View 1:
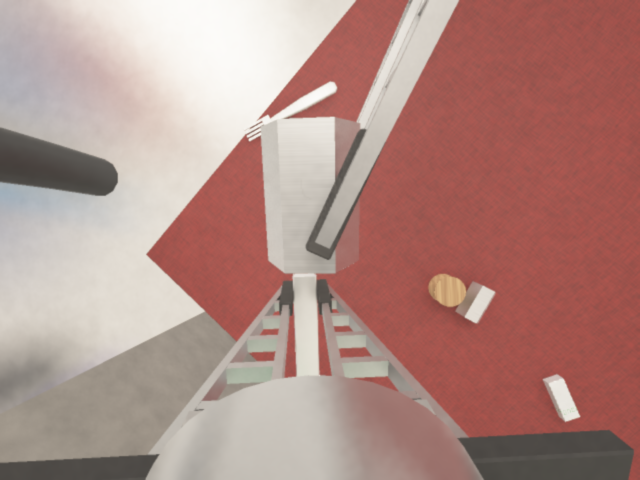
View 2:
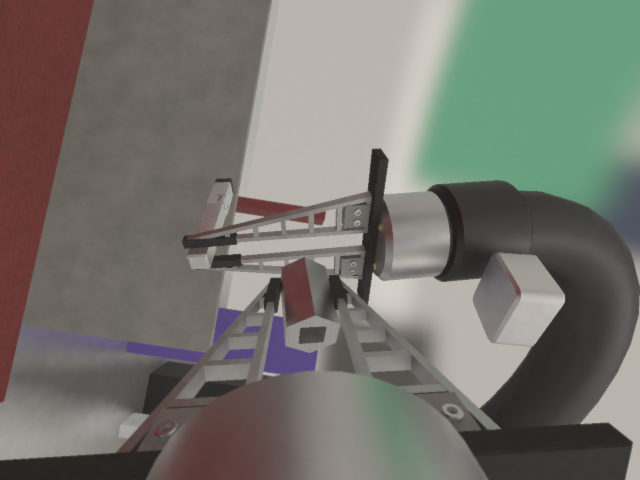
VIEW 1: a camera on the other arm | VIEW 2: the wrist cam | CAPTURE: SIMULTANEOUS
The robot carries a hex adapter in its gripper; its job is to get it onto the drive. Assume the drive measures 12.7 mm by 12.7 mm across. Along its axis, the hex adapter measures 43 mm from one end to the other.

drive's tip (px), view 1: (304, 271)
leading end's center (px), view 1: (313, 261)
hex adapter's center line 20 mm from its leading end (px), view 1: (311, 200)
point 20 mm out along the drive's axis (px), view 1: (303, 235)
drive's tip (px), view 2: (198, 263)
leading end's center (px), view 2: (302, 275)
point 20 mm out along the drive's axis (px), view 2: (190, 285)
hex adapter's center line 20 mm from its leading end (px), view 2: (306, 300)
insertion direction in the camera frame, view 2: [-0.05, -0.63, 0.78]
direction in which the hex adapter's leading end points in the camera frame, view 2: [-0.14, -0.62, 0.77]
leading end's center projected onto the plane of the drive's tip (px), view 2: (301, 255)
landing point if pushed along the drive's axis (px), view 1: (314, 316)
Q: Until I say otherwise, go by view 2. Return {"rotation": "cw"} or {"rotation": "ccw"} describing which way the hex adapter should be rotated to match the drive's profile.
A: {"rotation": "ccw"}
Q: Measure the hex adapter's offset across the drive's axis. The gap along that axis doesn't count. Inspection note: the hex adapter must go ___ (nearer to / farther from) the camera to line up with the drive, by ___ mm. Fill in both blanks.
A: Farther from, 19.7 mm
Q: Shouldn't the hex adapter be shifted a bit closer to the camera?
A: No
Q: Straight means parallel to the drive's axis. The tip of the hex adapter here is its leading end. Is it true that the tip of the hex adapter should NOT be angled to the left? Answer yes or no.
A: yes
